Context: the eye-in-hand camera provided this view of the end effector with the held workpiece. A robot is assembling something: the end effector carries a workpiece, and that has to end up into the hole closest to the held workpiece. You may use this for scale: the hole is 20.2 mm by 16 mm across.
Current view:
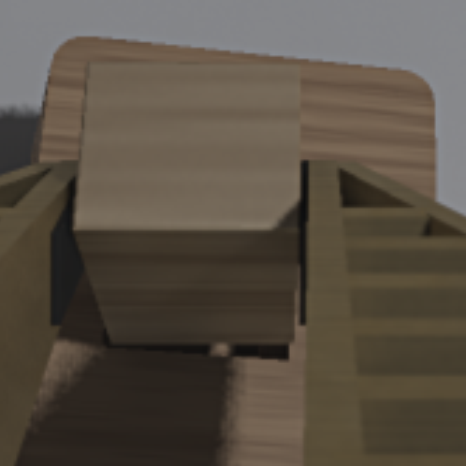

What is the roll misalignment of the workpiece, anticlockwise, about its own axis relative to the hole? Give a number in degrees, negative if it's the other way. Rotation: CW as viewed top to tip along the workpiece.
+1
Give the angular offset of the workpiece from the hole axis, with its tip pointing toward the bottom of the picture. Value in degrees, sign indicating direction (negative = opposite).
+1
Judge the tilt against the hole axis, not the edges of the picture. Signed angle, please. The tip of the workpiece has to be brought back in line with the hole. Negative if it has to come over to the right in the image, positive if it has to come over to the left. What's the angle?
11°
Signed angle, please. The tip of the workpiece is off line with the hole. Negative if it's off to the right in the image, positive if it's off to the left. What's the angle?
-11°
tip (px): (205, 272)
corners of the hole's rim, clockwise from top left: (116, 196), (293, 212), (288, 360), (101, 347)
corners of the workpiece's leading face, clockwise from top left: (121, 202), (294, 203), (293, 344), (111, 344)
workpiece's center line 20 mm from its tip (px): (198, 214)
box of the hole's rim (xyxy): [101, 196, 293, 360]
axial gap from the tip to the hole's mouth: 3.2 mm
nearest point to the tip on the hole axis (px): (205, 269)
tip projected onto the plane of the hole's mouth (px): (200, 279)
